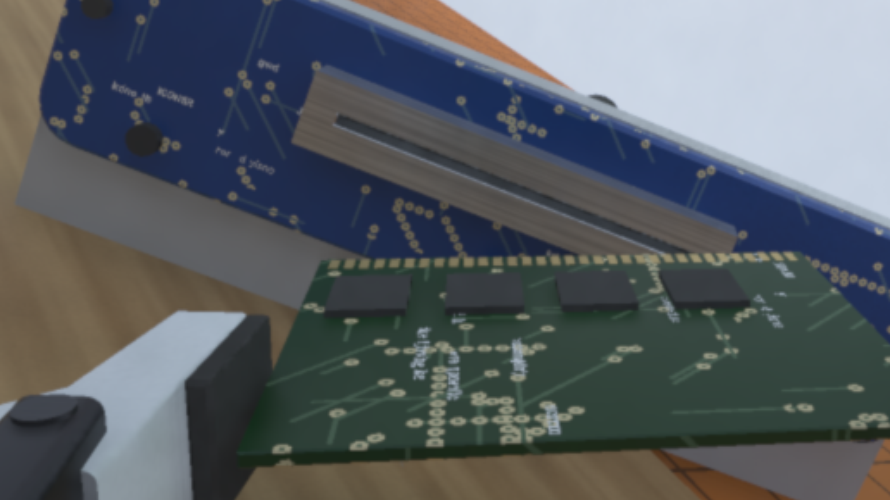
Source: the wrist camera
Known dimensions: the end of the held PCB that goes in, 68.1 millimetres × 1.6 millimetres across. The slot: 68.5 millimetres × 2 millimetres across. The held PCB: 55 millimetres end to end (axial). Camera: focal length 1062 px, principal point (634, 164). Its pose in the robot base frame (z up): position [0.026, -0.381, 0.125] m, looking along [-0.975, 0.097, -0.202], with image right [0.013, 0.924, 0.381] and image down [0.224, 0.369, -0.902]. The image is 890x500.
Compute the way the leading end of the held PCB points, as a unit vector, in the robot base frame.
[-0.99, -0.13, -0.05]
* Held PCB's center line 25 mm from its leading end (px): (586, 326)
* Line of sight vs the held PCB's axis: 19°
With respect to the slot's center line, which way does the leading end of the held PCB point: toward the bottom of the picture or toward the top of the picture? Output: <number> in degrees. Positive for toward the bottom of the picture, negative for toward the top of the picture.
0
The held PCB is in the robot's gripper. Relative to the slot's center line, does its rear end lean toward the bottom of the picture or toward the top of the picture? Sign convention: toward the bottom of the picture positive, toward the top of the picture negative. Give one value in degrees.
0
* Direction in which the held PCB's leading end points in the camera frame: [-0.15, -0.23, 0.96]
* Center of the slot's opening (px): (517, 190)
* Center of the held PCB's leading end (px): (568, 260)
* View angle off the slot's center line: 15°
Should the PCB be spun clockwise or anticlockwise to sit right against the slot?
clockwise
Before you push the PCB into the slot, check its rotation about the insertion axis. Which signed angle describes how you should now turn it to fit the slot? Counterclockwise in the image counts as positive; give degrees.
-21°
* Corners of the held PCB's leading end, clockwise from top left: (331, 259), (791, 251), (790, 262), (331, 270)
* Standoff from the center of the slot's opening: 40 mm
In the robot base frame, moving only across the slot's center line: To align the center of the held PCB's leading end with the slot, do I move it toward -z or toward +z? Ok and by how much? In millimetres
4 mm -z
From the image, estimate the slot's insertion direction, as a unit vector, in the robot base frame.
[-1.00, 0.00, 0.00]
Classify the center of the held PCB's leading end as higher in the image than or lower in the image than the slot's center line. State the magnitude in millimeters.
0 mm
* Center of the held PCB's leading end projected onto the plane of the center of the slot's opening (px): (579, 190)
